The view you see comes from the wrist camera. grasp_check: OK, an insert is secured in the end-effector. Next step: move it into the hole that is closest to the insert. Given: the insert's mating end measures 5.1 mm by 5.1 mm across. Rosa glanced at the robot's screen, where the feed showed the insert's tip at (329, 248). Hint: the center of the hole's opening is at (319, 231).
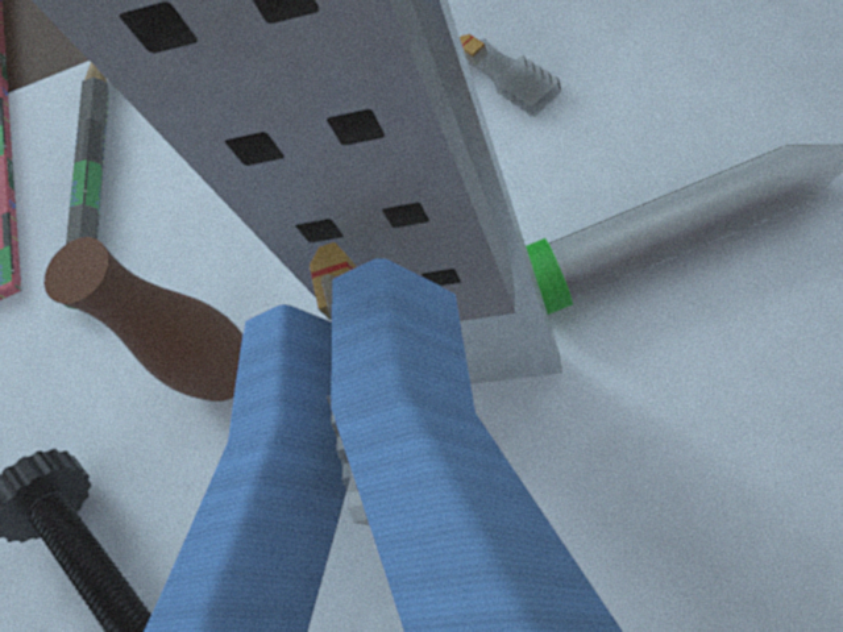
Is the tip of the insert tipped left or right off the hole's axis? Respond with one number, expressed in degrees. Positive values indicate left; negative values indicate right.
11
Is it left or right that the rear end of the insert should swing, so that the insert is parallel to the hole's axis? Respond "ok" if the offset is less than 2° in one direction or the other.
Left
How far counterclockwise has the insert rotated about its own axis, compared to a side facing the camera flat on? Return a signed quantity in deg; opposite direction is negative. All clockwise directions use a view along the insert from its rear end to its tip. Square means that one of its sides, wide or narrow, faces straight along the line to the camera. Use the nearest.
14
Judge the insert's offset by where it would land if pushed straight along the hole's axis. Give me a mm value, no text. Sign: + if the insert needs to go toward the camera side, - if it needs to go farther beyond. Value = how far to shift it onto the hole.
-0.6
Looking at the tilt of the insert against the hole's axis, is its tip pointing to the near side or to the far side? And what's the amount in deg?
Near side, 1°
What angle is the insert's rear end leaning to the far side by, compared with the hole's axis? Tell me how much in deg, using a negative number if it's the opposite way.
1
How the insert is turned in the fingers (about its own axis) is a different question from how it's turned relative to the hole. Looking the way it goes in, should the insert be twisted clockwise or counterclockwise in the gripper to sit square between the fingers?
It should be twisted counterclockwise in the gripper.
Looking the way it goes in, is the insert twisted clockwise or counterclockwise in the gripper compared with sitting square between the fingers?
It's twisted clockwise in the gripper.
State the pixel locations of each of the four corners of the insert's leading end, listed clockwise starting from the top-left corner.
(317, 247), (334, 241), (340, 248), (324, 254)
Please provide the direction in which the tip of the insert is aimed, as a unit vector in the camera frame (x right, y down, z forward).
[-0.22, -0.90, 0.36]
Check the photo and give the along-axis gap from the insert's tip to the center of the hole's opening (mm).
2.9 mm
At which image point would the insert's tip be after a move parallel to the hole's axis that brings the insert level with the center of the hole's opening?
(329, 229)
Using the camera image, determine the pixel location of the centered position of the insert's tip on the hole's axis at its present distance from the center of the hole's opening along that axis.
(319, 250)
